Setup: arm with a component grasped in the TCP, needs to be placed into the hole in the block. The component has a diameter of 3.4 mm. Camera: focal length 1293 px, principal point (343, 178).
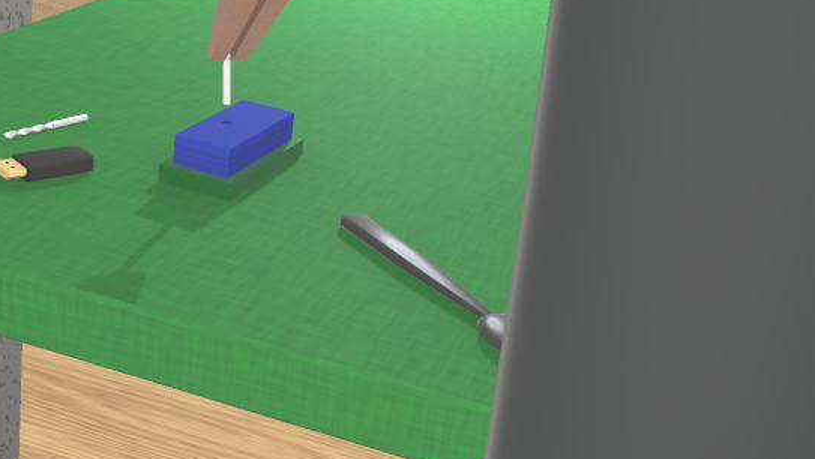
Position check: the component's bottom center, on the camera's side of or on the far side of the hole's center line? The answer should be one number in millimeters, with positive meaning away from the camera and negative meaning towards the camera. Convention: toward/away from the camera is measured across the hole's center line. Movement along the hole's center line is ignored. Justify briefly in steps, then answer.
Bottom at (226, 103), hole at (226, 122)
Gap along the axis ≈ 11.6 mm
Pushed straight in, it lands at (224, 127)
Its miss has a component of 5.5 px towards the camera
Scale that way ≈ 0.71 px/mm
Offset = 5.5 / 0.71 = 7.7 mm
Final answer: -7.7
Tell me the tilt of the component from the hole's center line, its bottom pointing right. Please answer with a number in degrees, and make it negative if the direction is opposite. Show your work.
Bottom at (226, 103)
20 mm back along its center line: (226, 63)
If it were straight, that would be at (230, 62)
The difference has a component of 3.3 px left
At about 2.19 px/mm, that's 3.3 / 2.19 = 1.5 mm
Its top leans asin(1.5 / 20) = 4° that way, so its bottom points right
Final answer: 4
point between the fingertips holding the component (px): (226, 57)
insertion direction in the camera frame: [-0.11, 0.93, 0.36]
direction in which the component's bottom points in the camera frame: [-0.04, 0.92, 0.40]
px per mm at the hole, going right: 2.1
